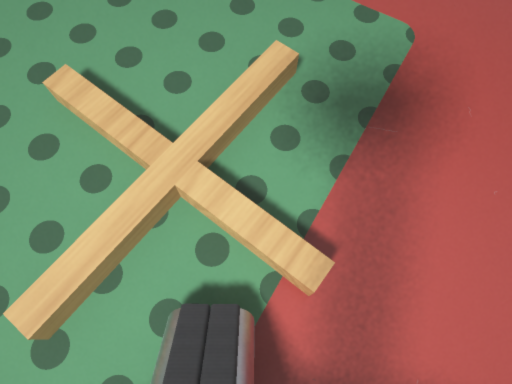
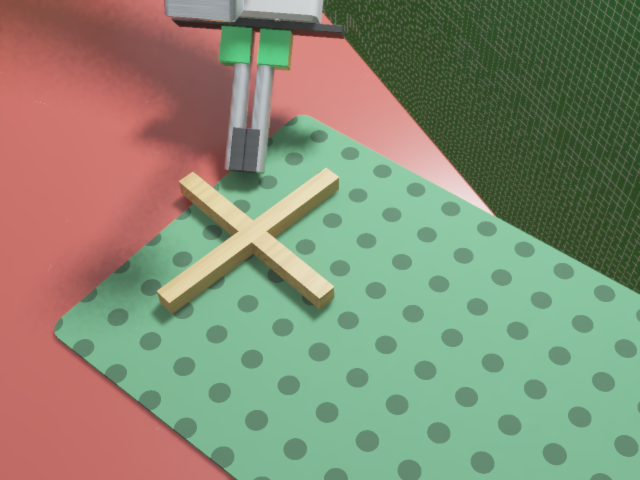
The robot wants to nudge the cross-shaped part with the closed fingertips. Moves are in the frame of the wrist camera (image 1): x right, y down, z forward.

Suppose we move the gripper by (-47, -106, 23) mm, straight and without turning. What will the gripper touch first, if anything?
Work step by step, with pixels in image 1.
Path of the gripper's tip: (211, 320) to (111, 59)
Height above the table: 8 mm to 26 mm
After 40 mm, a finger hits the cross-shaped part at (136, 224).
Answer: The cross-shaped part

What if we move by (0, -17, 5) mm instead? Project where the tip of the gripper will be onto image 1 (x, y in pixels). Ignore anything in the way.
(213, 272)
